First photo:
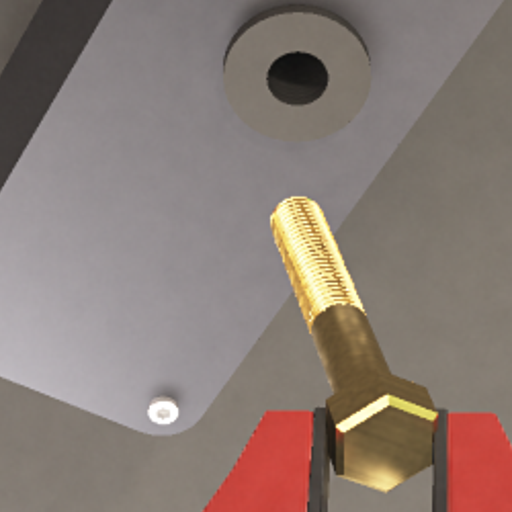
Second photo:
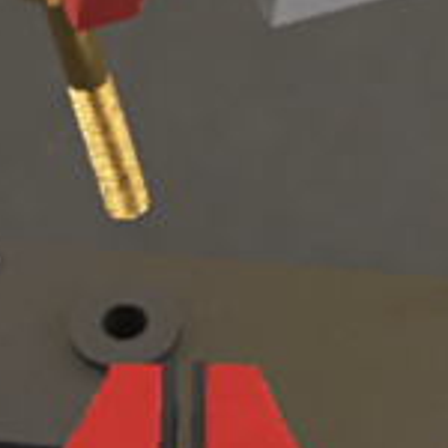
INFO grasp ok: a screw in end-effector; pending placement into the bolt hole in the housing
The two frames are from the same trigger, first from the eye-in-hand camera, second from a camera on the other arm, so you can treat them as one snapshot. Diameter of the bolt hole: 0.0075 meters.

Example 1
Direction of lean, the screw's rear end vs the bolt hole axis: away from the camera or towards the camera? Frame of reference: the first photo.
Towards

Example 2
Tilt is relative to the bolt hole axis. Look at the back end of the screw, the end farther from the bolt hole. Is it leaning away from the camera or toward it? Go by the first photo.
Toward it

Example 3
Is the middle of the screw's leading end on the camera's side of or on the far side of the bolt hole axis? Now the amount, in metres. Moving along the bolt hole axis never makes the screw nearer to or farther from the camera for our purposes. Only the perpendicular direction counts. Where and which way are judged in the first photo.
0.002 m to the far side

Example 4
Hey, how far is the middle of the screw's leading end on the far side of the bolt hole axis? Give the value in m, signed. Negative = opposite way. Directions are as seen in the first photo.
0.002
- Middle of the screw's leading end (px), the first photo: [295, 219]
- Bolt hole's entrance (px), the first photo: [297, 78]
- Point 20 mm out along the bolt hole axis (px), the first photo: [304, 168]
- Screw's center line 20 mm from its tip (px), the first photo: [332, 309]
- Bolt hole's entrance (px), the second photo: [125, 321]
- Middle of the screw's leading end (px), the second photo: [128, 206]
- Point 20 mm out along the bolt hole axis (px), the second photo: [115, 236]
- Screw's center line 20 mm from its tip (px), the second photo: [95, 99]
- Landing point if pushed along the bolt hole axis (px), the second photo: [140, 323]
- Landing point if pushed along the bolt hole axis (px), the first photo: [287, 94]

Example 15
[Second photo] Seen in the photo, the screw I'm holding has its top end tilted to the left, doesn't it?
Yes

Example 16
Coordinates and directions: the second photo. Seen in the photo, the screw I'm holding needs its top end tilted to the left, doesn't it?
No

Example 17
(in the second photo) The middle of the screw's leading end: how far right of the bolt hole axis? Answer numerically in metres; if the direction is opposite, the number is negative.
0.002

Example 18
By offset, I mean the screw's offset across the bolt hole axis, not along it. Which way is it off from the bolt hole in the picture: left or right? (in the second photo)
Right

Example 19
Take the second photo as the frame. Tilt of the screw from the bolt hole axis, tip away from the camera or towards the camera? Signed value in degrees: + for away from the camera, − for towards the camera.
-6

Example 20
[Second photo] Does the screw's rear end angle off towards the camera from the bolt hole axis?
No
